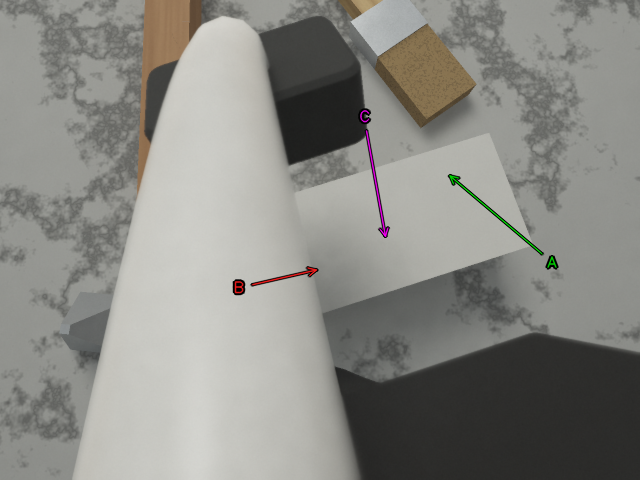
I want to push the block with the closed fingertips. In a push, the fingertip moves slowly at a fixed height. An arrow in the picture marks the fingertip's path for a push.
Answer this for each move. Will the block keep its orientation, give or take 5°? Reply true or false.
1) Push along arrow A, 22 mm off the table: false
